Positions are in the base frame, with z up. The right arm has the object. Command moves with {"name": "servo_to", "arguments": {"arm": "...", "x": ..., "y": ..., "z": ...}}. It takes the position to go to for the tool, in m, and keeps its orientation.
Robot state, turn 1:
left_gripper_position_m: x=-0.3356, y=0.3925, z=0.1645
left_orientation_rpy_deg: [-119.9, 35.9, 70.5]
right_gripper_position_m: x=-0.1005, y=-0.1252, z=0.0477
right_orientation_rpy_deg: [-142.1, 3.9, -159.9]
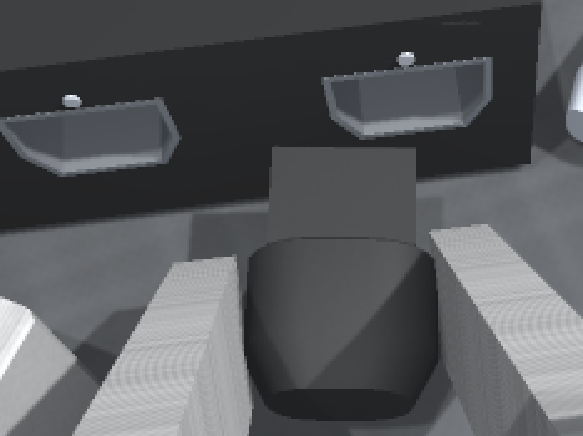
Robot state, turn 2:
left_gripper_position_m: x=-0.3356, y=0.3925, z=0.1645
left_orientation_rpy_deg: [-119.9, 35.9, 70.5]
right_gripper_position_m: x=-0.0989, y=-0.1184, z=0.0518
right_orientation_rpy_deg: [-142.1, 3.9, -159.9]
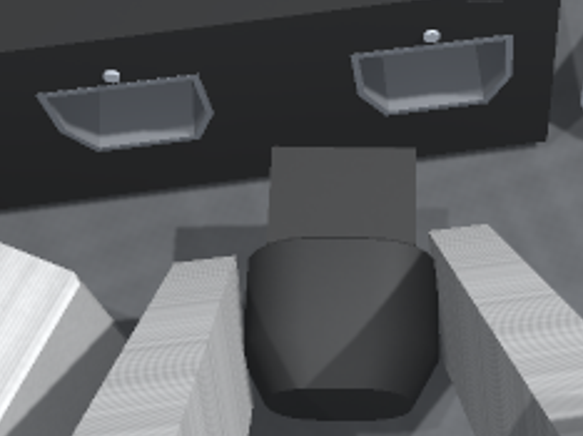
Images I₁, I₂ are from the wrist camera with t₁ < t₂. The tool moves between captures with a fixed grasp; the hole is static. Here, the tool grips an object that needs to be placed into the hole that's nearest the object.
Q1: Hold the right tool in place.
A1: {"name": "servo_to", "arguments": {"arm": "right", "x": -0.0989, "y": -0.1184, "z": 0.0518}}

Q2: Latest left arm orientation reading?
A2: [-119.9, 35.9, 70.5]
